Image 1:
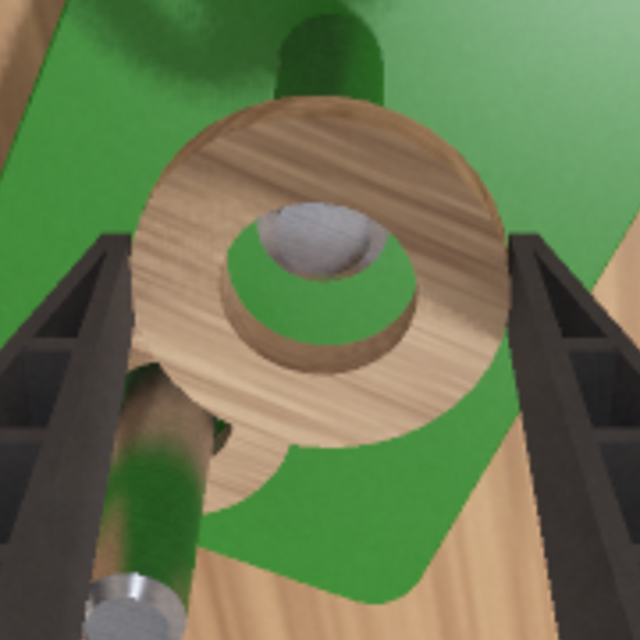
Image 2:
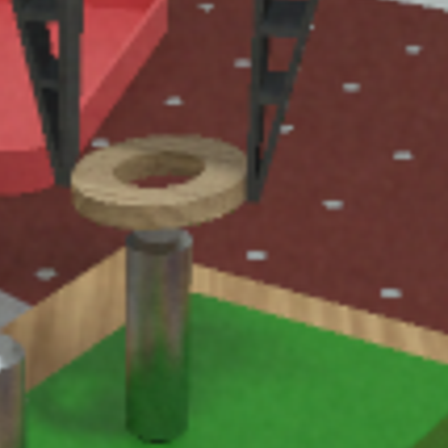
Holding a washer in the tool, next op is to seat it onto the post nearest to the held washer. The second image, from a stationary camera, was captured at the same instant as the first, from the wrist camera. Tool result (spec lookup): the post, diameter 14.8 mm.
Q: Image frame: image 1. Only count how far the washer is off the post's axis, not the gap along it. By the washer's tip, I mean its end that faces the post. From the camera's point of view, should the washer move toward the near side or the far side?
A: Toward the far side.
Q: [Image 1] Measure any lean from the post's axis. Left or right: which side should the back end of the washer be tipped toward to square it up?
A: Right
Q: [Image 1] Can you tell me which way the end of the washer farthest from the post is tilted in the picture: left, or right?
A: Left
